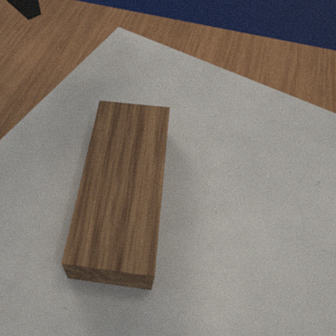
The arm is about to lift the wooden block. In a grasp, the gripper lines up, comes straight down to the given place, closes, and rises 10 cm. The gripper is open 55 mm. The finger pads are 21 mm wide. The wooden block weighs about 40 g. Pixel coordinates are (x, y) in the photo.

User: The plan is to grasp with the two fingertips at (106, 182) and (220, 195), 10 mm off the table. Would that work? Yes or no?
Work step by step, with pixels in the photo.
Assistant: Way in: a finger hits the wooden block at (101, 190).
Answer: No
